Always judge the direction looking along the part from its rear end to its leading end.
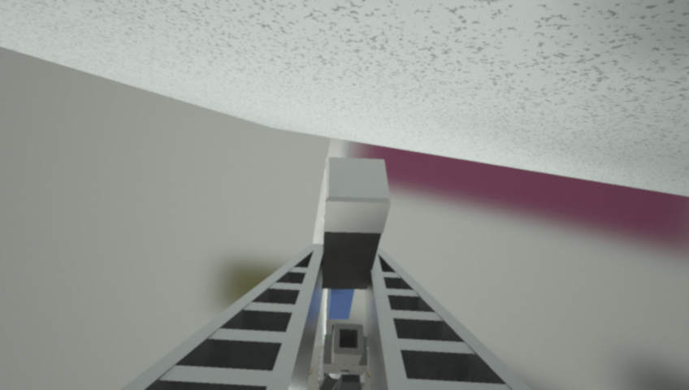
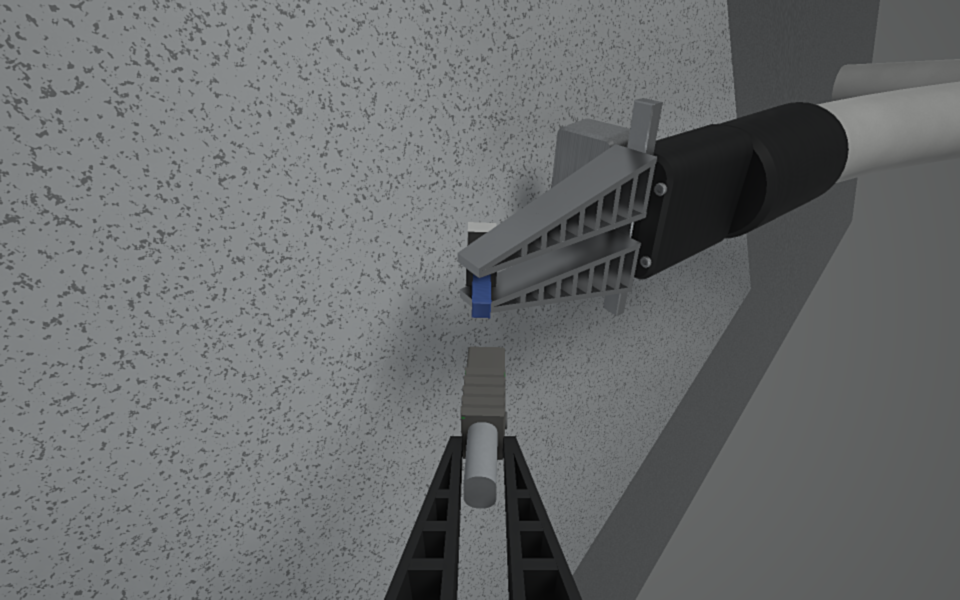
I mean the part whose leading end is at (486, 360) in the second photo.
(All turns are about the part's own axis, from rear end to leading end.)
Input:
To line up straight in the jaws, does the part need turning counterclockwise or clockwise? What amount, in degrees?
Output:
0.0°
